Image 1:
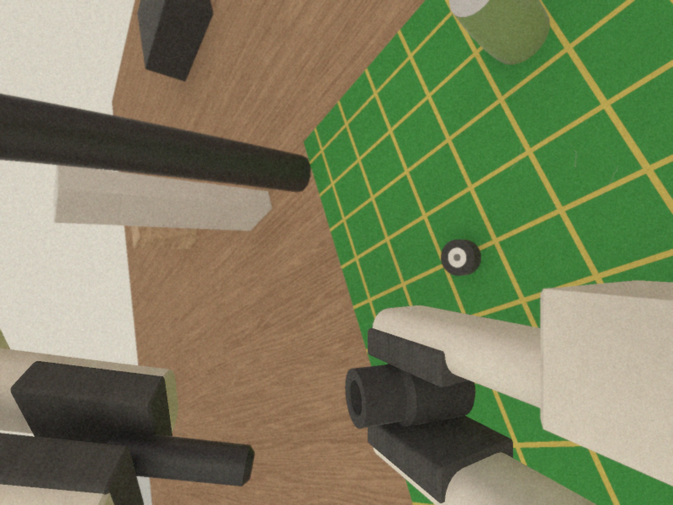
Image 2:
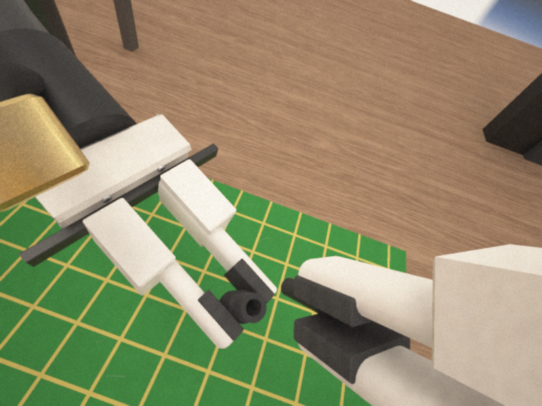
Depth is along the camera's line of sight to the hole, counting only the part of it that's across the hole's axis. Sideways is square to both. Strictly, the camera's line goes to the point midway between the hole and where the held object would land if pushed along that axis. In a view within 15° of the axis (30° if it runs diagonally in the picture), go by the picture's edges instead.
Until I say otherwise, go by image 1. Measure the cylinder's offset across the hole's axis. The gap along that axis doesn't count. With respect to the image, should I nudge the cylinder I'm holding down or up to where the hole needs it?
up

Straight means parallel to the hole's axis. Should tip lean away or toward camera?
away

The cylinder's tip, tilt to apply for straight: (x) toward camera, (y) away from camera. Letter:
y

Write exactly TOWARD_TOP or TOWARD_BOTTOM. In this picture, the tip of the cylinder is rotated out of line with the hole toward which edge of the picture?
TOWARD_BOTTOM
